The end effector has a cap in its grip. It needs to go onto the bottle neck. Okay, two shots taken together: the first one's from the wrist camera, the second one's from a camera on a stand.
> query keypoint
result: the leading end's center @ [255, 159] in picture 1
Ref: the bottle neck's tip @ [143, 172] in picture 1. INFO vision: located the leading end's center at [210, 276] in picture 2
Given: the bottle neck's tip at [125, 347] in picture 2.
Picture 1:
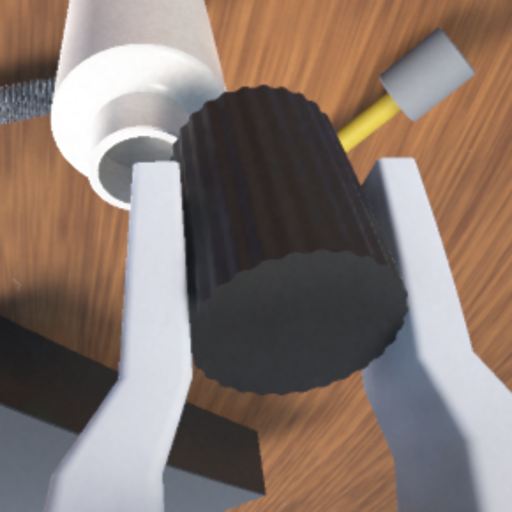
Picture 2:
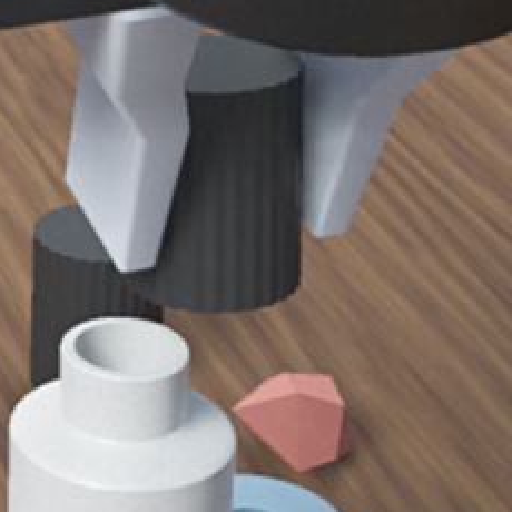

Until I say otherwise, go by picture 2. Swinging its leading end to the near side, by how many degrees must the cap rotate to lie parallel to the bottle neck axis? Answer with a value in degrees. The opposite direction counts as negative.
-3
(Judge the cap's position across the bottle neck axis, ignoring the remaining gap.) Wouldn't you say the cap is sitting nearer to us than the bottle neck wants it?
No
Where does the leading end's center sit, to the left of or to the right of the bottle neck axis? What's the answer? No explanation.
Right
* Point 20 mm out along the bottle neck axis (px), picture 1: [147, 278]
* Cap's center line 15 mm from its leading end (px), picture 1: [275, 233]
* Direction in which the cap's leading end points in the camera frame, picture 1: [-0.04, -0.64, 0.76]
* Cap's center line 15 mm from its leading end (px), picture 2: [210, 170]
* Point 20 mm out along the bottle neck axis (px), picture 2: [130, 206]
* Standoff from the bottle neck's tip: 4.6 mm
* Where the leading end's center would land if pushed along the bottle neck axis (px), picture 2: [209, 307]
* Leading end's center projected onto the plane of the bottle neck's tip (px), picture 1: [249, 138]
